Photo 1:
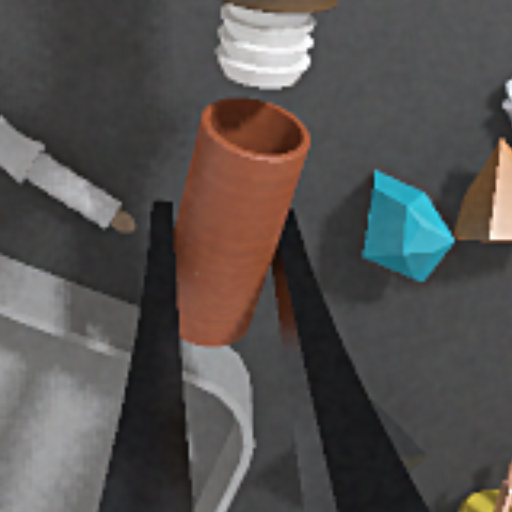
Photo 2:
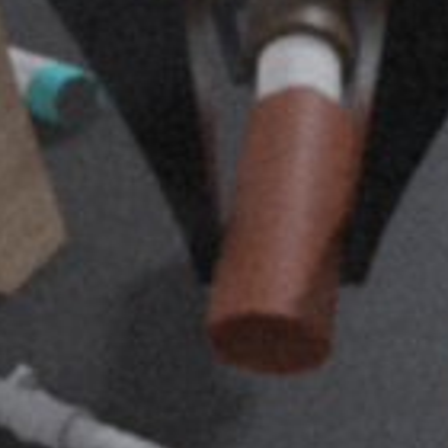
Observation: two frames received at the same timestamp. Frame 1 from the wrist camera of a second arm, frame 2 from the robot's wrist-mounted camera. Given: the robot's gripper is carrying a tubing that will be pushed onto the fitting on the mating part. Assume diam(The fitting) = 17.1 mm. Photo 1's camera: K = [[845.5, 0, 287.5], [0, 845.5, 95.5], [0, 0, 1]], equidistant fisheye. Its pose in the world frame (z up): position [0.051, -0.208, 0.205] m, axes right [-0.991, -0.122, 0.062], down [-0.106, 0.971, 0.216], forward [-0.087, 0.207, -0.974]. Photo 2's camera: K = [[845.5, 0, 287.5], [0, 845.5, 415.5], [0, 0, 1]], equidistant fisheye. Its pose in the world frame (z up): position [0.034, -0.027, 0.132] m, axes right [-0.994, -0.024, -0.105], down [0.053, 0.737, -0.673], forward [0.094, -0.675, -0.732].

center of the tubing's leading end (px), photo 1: [256, 126]
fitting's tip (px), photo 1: [260, 73]
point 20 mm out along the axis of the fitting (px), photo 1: [248, 171]
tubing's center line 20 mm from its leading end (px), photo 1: [232, 211]
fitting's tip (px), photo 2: [299, 111]
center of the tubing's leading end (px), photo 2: [299, 125]
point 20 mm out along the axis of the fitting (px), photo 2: [299, 176]
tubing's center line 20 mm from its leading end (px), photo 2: [287, 206]
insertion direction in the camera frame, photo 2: [0.01, -0.84, 0.53]
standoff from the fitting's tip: 9.1 mm
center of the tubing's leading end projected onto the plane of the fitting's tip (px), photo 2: [299, 98]
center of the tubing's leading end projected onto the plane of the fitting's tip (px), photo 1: [262, 80]

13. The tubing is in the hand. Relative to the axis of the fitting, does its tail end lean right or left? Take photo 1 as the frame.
left

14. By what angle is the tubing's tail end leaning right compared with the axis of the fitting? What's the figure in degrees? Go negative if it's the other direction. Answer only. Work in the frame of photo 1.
-7

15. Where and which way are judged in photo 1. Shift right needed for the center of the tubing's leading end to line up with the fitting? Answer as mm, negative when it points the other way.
-0.6

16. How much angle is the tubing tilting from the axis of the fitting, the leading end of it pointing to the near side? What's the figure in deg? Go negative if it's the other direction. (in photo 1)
7

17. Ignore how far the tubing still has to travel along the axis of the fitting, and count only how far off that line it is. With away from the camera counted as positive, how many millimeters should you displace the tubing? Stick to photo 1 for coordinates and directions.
3.2 mm

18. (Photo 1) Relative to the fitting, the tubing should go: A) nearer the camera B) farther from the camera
B
